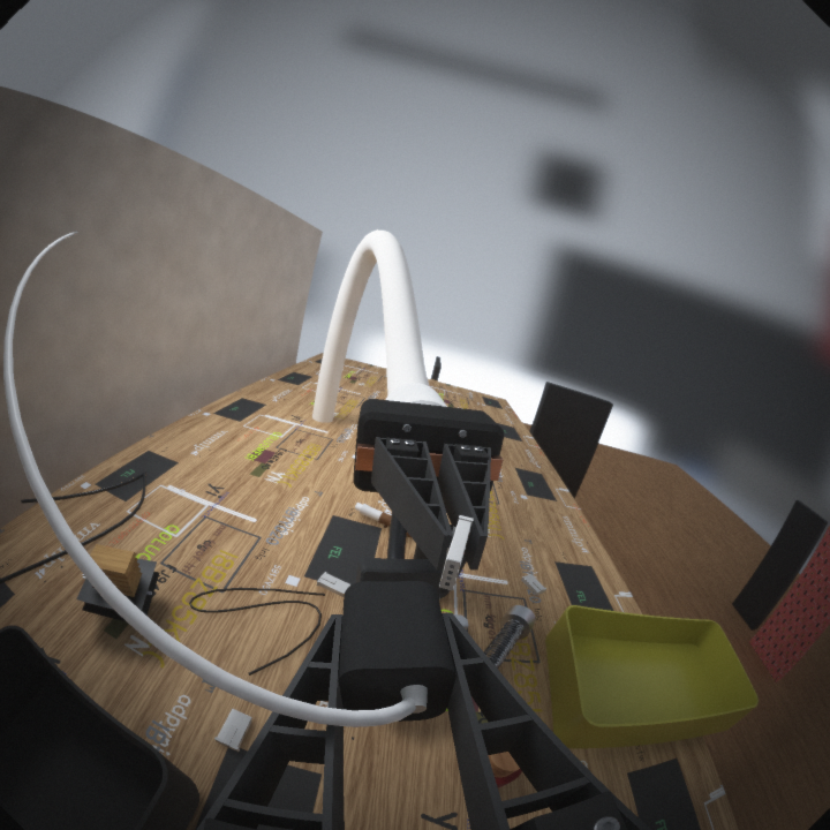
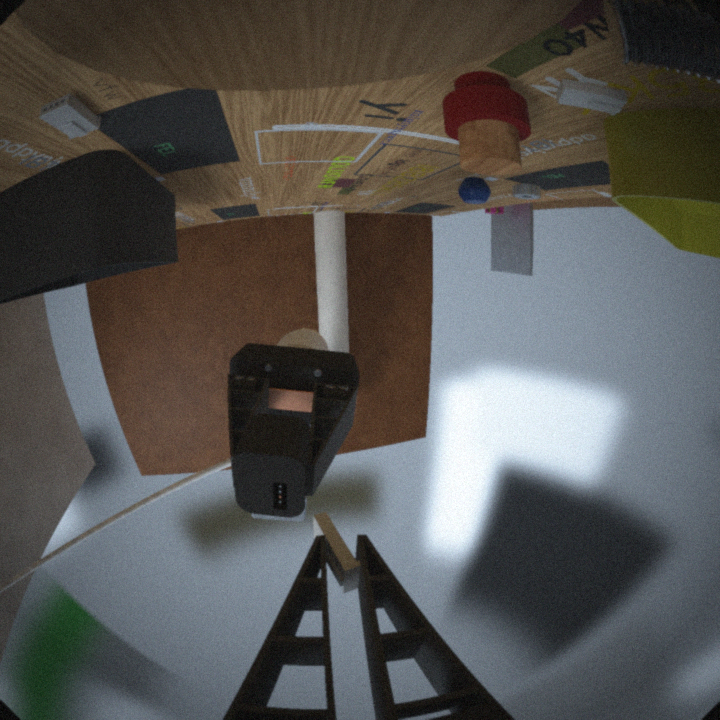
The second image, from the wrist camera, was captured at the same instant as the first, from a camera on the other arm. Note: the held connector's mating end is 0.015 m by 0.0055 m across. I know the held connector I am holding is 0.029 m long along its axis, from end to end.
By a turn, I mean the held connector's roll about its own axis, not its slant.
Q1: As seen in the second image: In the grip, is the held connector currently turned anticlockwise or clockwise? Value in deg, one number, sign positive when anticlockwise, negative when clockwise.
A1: -0.4
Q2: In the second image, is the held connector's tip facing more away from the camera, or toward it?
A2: Away
